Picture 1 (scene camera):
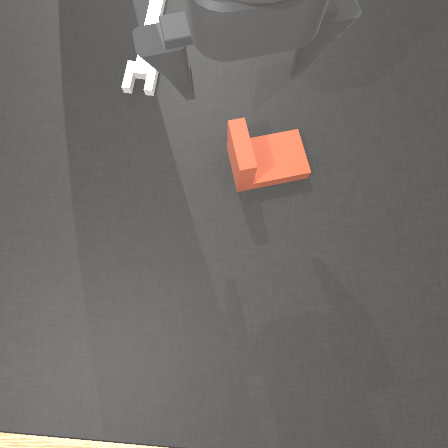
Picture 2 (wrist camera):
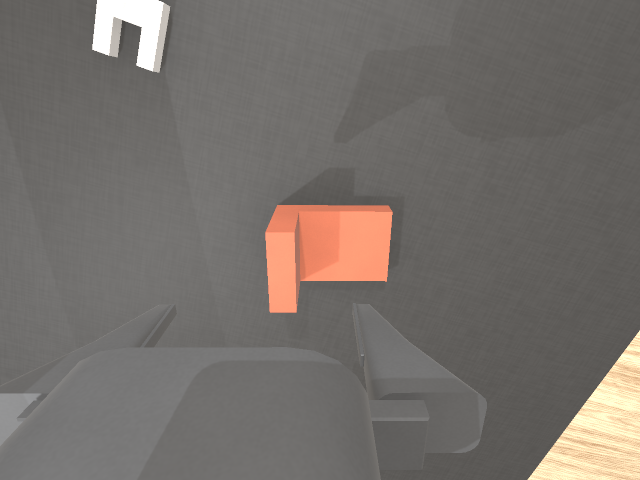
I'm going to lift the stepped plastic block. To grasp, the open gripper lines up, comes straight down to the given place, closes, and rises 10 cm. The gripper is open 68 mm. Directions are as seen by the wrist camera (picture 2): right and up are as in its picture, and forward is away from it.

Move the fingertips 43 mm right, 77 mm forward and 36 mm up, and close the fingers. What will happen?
A finger hits the stepped plastic block on the way in.
